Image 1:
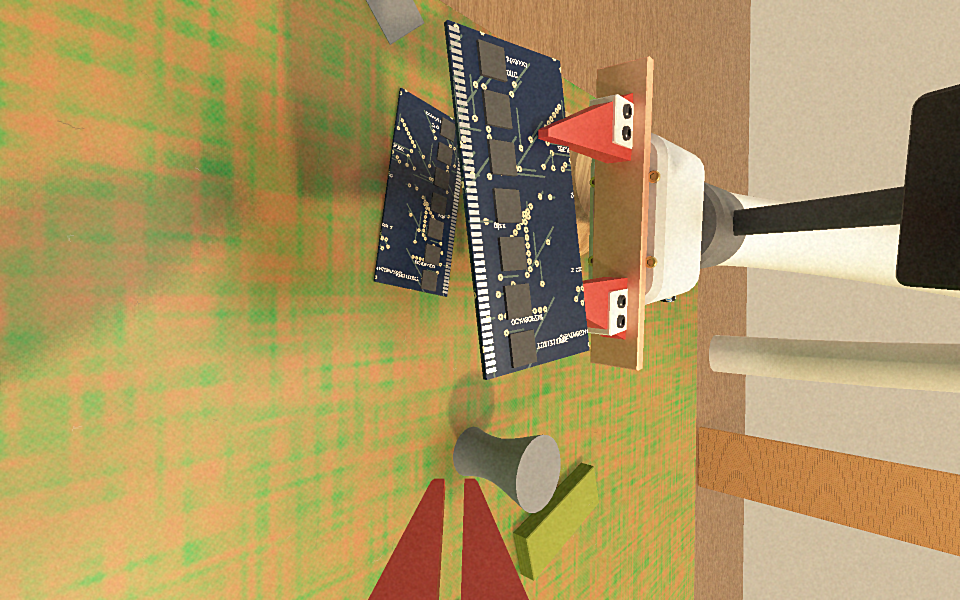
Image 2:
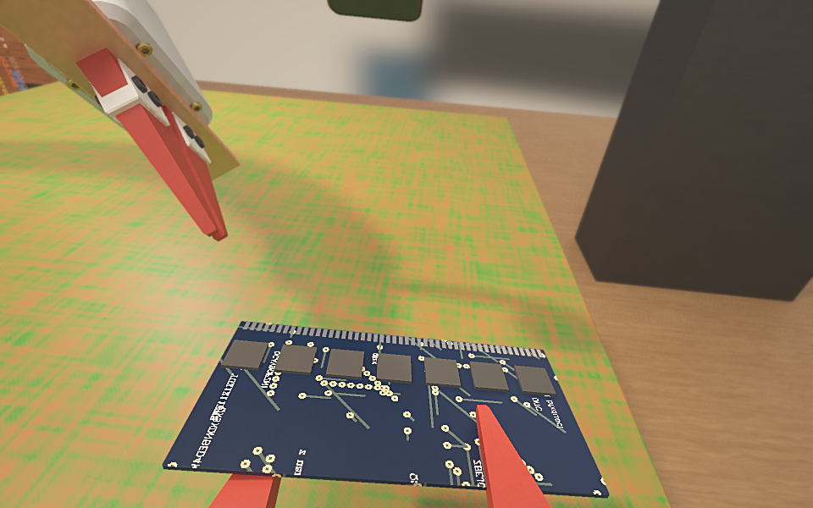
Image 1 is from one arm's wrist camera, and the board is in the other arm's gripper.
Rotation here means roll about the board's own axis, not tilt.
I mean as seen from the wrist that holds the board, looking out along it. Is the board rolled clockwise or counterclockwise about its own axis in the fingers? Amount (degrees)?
Clockwise, 8°

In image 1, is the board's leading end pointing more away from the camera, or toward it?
Toward

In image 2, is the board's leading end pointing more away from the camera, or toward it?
Away

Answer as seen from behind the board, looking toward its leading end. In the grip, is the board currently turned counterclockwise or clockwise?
Clockwise
